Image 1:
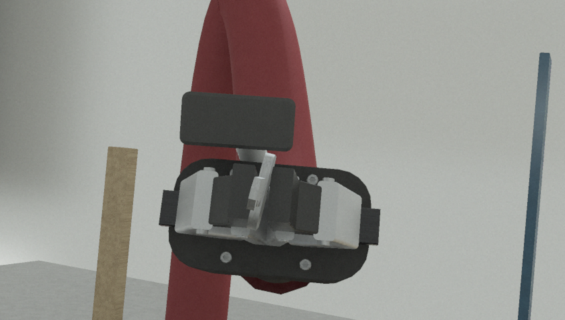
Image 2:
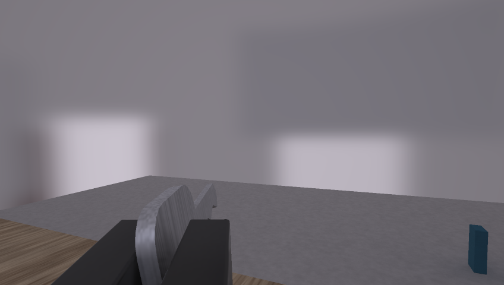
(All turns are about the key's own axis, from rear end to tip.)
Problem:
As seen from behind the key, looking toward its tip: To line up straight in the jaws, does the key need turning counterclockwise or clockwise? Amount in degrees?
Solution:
Clockwise, 9°
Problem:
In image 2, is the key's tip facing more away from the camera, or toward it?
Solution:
Away
